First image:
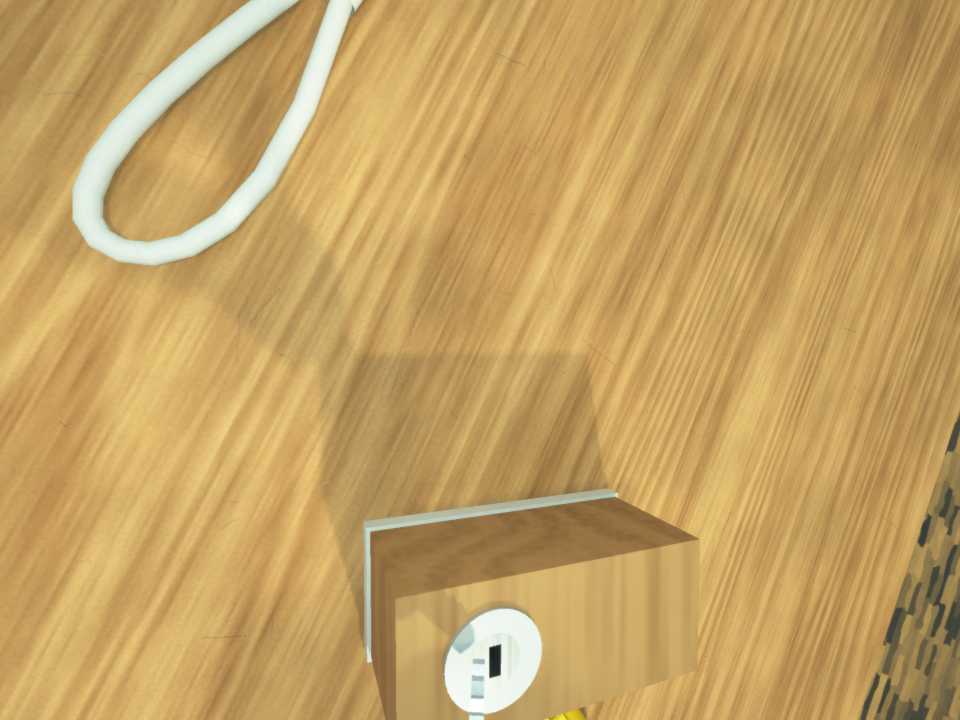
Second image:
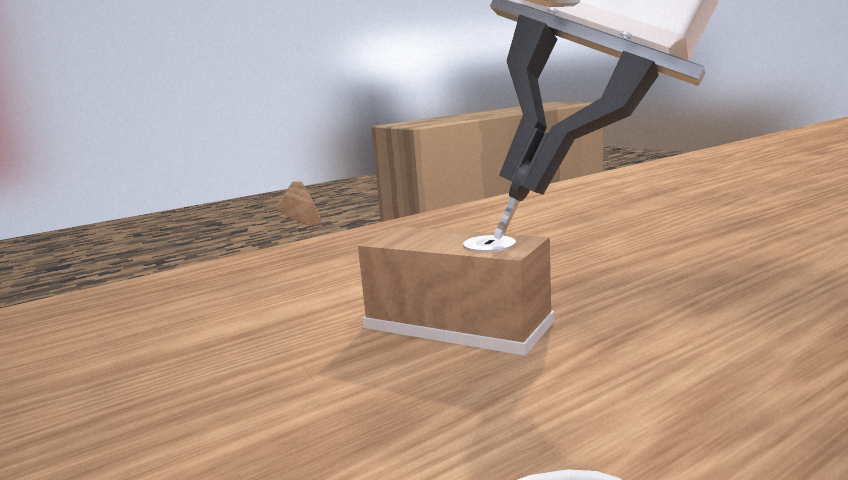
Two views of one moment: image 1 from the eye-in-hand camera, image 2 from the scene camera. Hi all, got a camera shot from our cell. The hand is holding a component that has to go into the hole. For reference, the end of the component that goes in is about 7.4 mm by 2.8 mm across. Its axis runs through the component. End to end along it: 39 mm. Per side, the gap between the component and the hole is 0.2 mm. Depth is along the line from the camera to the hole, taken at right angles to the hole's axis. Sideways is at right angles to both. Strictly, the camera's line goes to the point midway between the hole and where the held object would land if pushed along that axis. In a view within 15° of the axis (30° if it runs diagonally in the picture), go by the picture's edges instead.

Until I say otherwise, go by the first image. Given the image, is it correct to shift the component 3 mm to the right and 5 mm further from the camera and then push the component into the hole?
Not yet. Tilt the component's rear end 28° to the right and 6° nearer to the camera, pivoting on its tip. Then make that move, and slide it straight in.
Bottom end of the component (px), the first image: (478, 662)
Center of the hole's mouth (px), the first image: (495, 661)
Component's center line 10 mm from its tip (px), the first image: (476, 707)
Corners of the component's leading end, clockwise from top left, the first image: (472, 658), (485, 659), (484, 666), (472, 665)
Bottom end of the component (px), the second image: (496, 238)
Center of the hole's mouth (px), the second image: (489, 242)
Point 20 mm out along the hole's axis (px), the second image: (487, 201)
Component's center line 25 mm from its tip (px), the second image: (519, 190)
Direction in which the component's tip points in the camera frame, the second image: [-0.41, 0.90, 0.17]
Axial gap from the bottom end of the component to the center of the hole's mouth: 3 mm
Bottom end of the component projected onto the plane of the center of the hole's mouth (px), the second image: (497, 244)
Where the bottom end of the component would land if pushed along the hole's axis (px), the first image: (473, 653)
